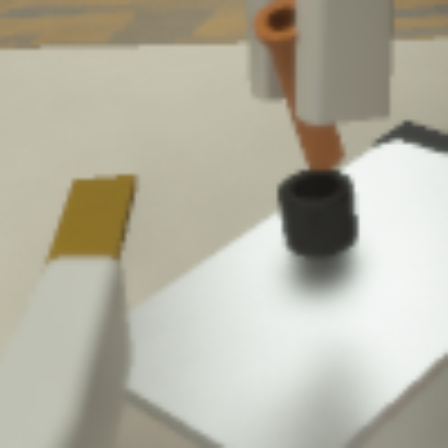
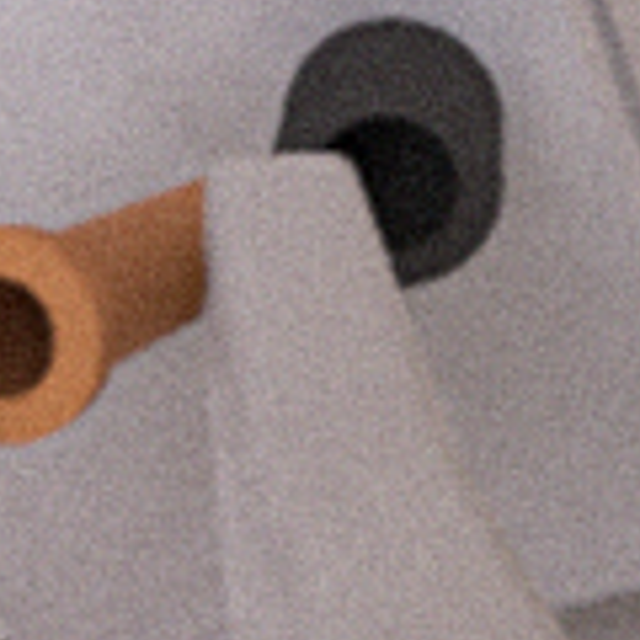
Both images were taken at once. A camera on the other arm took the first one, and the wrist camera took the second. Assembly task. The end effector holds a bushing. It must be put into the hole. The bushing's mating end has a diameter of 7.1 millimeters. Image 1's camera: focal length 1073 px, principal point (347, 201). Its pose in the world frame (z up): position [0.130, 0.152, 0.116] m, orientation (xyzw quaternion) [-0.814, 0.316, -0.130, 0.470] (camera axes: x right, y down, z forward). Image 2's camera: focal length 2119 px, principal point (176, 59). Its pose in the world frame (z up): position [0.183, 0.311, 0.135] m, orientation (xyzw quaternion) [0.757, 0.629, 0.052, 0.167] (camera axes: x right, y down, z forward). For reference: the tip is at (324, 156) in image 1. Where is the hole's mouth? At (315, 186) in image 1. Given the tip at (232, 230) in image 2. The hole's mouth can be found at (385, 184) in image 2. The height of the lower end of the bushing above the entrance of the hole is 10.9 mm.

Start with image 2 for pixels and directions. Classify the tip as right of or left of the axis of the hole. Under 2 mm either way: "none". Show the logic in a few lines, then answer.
Tip at (232, 230), hole at (385, 184)
Gap along the axis ≈ 10.9 mm
Pushed straight in, it lands at (251, 162)
Its miss has a component of 136.1 px left
Scale that way ≈ 15.98 px/mm
Offset = 136.1 / 15.98 = 8.5 mm
Final answer: left
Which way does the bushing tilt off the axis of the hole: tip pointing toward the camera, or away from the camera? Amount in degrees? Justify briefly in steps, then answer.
Tip at (232, 230)
30 mm back along its center line: (21, 327)
If it were straight, that would be at (161, 495)
The difference has a component of 119.4 px toward the camera
At about 19.75 px/mm, that's 119.4 / 19.75 = 6.0 mm
Its tail end leans asin(6.0 / 30) = 12° that way, so its tip points away from the camera
Final answer: away, 12 deg
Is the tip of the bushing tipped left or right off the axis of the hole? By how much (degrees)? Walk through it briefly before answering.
Tip at (232, 230)
30 mm back along its center line: (21, 327)
If it were straight, that would be at (161, 495)
The difference has a component of 166.8 px left
At about 22.26 px/mm, that's 166.8 / 22.26 = 7.5 mm
Its tail end leans asin(7.5 / 30) = 14° that way, so its tip points right
Final answer: right, 14 deg
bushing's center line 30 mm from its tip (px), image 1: (286, 30)
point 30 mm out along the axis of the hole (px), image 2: (361, 412)
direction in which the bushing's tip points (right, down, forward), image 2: [0.34, -0.07, 0.94]
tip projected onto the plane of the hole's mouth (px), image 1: (330, 207)
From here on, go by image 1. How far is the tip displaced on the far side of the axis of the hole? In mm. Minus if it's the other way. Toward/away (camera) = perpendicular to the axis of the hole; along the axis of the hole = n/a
-8.2
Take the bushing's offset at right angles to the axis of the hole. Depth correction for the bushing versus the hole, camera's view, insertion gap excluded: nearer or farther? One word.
farther
